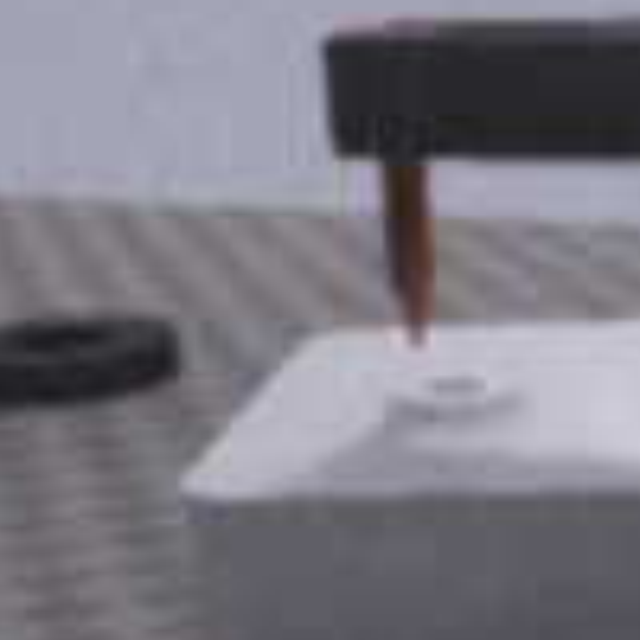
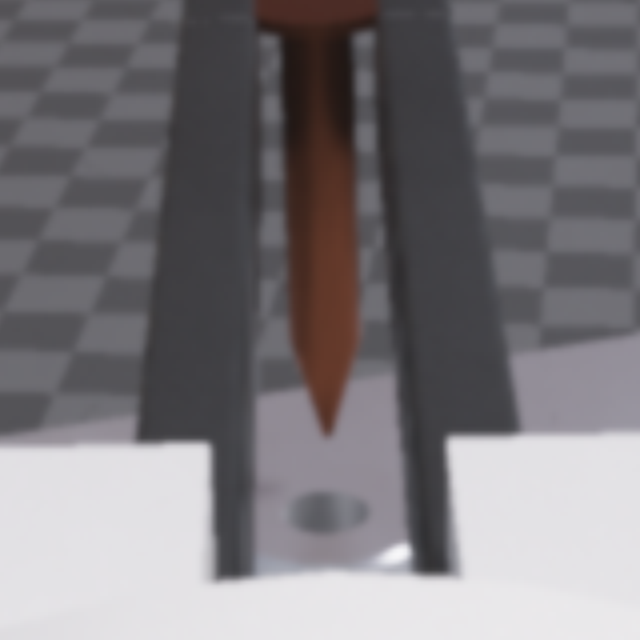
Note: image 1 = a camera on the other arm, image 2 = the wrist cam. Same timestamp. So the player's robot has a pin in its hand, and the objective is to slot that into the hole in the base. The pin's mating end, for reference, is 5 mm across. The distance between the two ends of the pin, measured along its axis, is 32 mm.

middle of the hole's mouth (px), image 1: x=454, y=386
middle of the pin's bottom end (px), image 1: x=418, y=348
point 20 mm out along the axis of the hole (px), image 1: x=439, y=191
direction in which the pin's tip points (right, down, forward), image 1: [0.04, 0.92, 0.40]
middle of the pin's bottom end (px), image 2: x=327, y=434
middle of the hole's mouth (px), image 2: x=325, y=512
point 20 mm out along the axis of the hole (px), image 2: x=318, y=242
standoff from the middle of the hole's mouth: 0.004 m
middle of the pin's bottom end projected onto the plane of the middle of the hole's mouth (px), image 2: x=329, y=483
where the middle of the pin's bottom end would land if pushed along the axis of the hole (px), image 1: x=421, y=384
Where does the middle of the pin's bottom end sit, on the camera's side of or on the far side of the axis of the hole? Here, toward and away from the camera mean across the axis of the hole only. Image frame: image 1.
far side
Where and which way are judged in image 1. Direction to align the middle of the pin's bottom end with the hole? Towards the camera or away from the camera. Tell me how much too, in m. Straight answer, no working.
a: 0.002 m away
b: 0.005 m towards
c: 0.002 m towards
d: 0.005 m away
c
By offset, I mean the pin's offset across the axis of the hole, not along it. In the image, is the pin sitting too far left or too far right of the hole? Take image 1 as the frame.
Left
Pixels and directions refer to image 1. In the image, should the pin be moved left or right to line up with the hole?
Right
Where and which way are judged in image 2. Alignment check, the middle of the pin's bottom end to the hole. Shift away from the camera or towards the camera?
towards
